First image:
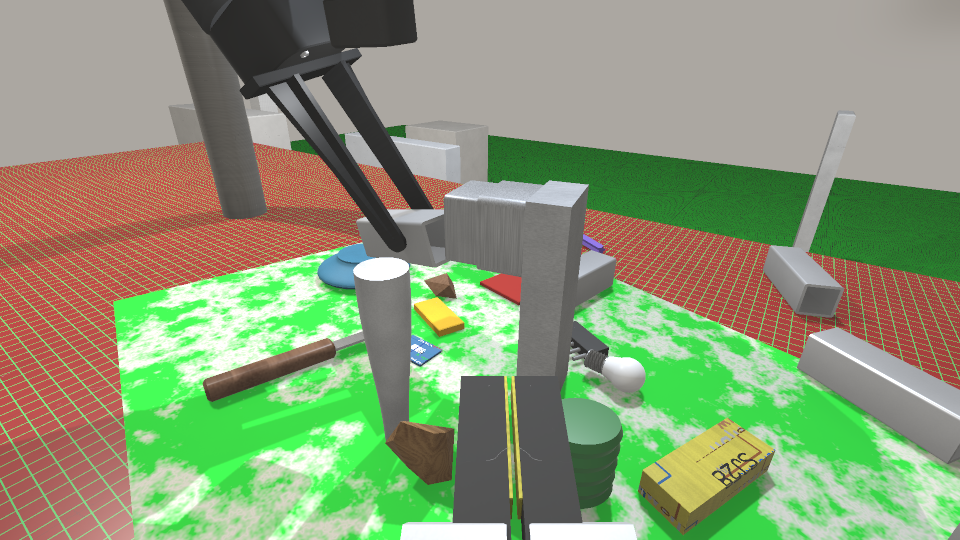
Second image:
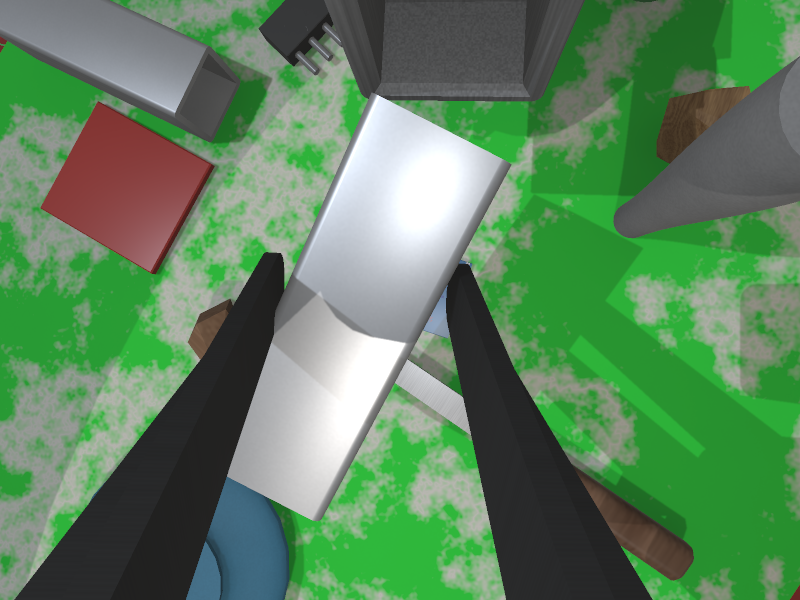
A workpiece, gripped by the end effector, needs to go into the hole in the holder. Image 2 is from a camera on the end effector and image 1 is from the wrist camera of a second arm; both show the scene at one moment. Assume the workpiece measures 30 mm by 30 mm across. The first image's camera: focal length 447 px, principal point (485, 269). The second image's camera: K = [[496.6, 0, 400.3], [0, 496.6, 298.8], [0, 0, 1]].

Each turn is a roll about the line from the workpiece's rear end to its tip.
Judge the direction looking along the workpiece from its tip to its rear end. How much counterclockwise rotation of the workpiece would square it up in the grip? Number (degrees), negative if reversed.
+11
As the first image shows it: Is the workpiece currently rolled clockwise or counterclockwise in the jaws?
Clockwise
